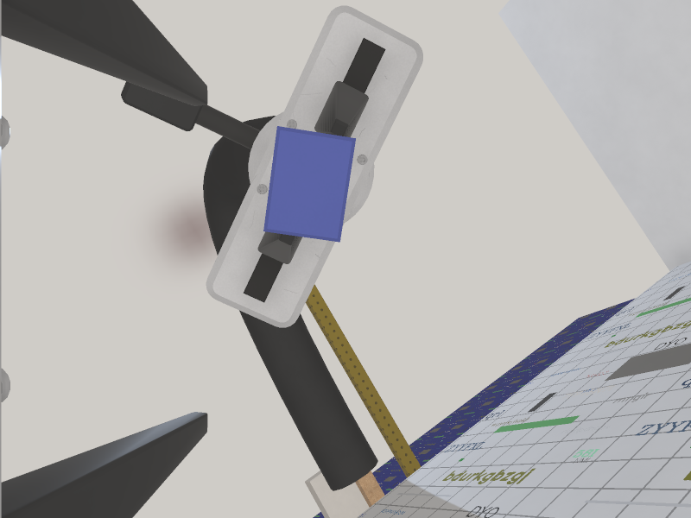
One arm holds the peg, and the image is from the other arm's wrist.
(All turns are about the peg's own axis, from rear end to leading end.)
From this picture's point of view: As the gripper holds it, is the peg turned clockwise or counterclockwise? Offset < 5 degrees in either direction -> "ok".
counterclockwise
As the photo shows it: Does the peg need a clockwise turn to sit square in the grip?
yes
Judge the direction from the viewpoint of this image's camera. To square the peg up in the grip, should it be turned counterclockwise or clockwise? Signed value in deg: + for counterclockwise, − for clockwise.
-17.4
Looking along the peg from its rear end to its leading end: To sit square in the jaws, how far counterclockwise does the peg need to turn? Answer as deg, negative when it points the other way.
17.4
